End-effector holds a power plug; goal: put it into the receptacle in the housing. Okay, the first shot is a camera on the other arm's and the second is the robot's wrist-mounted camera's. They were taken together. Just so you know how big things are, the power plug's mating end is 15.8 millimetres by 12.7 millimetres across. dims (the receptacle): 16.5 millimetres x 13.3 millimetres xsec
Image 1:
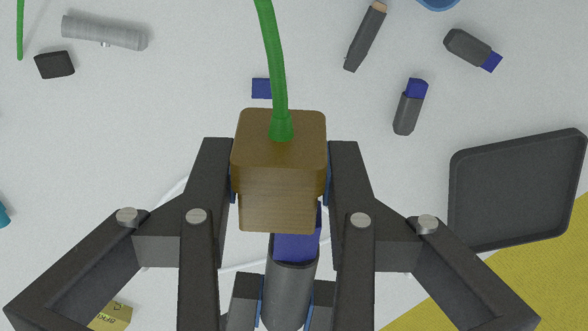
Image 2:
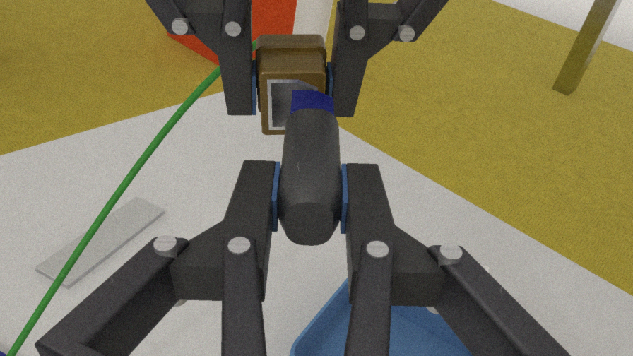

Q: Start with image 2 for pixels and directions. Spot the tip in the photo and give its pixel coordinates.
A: [312, 112]
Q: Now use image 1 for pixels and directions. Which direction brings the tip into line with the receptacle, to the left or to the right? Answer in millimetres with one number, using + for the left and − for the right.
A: 6
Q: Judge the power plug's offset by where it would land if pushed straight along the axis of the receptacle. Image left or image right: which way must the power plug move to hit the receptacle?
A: Image left
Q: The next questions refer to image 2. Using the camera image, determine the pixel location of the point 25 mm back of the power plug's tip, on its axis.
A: [311, 159]
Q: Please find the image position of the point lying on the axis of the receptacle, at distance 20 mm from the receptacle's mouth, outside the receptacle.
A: [295, 142]
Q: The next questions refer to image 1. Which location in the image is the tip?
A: [300, 210]
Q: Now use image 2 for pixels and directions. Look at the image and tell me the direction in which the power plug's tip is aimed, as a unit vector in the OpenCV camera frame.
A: [0.01, -0.63, 0.78]
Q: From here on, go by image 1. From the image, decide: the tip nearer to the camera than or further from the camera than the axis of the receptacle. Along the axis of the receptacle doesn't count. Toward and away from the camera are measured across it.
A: further
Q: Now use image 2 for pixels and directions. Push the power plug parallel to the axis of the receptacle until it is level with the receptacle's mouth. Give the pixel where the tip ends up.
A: [312, 107]
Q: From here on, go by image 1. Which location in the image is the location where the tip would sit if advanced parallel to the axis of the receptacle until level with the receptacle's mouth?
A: [300, 203]
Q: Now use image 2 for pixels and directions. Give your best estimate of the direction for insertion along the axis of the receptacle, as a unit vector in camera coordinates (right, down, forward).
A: [-0.07, -0.65, 0.76]
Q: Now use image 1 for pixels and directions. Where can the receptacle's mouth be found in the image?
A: [278, 204]
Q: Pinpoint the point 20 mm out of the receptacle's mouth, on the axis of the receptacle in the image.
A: [277, 252]
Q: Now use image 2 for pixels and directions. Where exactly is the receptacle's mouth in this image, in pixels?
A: [292, 105]
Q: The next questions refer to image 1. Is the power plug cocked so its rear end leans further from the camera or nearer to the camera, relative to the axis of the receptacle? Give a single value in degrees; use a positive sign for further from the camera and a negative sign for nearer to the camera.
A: -1
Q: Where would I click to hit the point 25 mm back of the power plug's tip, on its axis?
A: [290, 268]
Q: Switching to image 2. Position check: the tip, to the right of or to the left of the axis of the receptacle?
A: right
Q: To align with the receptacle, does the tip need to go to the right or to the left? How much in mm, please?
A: left, 6 mm
